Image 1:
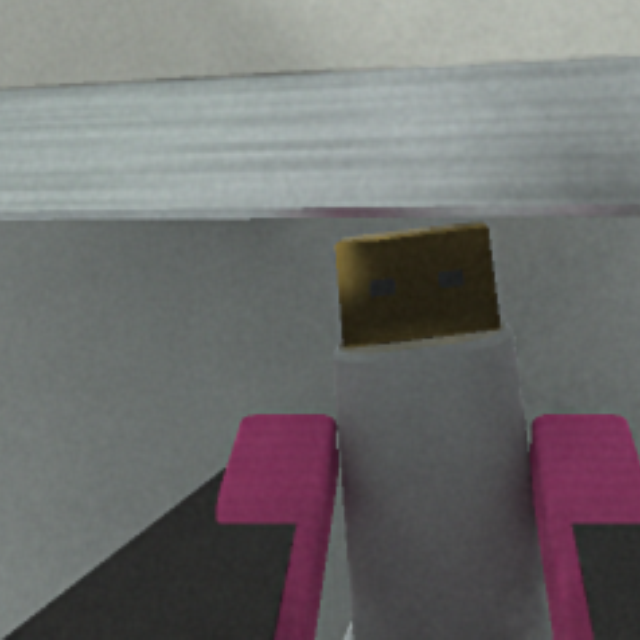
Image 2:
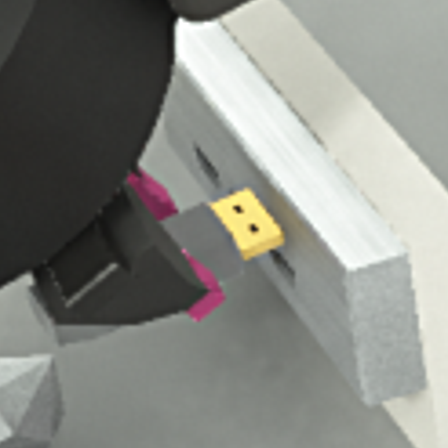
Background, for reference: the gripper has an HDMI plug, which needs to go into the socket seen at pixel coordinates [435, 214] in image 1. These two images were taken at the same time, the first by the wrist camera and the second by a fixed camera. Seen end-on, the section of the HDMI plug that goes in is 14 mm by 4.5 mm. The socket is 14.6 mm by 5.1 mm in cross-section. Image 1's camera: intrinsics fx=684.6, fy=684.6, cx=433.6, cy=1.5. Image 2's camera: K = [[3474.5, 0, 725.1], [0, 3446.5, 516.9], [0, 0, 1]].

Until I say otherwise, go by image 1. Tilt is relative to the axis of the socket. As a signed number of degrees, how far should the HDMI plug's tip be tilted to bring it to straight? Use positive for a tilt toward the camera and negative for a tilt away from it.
-4°
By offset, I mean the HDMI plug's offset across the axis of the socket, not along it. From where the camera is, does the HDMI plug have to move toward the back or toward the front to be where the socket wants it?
back
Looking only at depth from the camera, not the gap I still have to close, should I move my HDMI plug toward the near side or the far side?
Toward the far side.
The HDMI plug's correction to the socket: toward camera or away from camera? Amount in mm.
Away from camera, 10.7 mm.
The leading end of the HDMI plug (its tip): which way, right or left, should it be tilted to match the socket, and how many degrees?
Right, 6°
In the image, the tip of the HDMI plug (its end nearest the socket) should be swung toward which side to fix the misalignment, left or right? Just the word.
right
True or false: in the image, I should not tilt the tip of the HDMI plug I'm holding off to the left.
True
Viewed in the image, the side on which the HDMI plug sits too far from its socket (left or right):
Left
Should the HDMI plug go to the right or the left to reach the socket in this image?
The right
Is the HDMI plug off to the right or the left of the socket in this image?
The left
